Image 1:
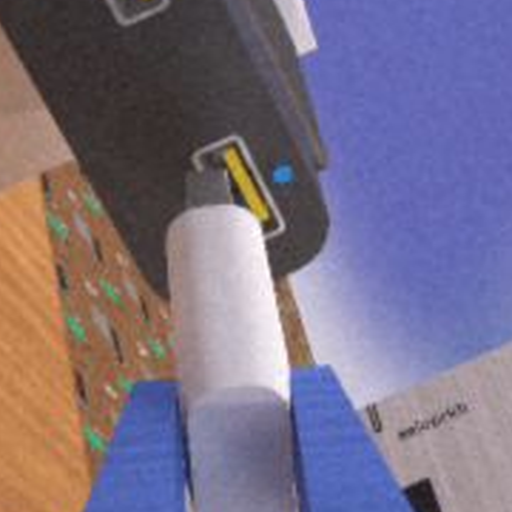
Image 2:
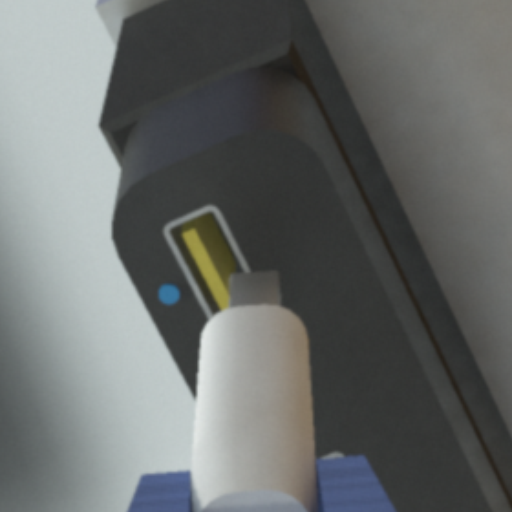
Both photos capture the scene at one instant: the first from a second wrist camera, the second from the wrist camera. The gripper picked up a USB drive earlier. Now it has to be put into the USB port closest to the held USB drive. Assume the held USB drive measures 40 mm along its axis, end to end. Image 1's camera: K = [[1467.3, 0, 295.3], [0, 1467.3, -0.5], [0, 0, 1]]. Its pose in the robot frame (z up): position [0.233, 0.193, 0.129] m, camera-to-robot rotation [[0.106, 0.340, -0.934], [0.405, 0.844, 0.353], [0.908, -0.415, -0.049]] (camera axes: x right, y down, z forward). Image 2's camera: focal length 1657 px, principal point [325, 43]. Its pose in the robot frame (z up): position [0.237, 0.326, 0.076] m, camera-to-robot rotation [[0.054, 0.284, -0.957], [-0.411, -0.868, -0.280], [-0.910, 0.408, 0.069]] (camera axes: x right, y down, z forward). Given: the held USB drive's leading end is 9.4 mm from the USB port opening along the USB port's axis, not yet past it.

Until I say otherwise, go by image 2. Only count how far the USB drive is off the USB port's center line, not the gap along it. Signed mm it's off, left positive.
-3.8 mm

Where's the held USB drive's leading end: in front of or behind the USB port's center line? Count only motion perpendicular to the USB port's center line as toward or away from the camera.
Behind

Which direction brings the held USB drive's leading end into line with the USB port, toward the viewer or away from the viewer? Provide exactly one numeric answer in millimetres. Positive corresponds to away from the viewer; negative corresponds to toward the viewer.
-1.7

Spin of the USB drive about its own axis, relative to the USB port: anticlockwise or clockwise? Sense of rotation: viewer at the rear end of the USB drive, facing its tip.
Clockwise

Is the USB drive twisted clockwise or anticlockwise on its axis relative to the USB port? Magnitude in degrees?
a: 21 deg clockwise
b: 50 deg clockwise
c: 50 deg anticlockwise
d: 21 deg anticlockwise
a
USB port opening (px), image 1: [239, 192]
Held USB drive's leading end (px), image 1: [208, 220]
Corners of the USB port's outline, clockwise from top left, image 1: [195, 156], [235, 138], [281, 227], [242, 245]
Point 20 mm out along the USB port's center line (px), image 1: [253, 287]
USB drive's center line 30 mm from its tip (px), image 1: [232, 391]
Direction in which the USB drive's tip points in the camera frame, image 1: [-0.12, -0.34, 0.93]
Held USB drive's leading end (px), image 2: [258, 330]
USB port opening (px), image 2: [217, 271]
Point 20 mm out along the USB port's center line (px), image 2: [215, 368]
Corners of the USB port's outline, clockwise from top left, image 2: [167, 229], [212, 209], [266, 313], [222, 333]
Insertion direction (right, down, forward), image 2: [-0.05, -0.28, 0.96]
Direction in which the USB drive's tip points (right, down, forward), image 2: [-0.04, -0.28, 0.96]
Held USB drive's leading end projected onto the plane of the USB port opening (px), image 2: [256, 287]
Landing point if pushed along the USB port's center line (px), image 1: [204, 179]
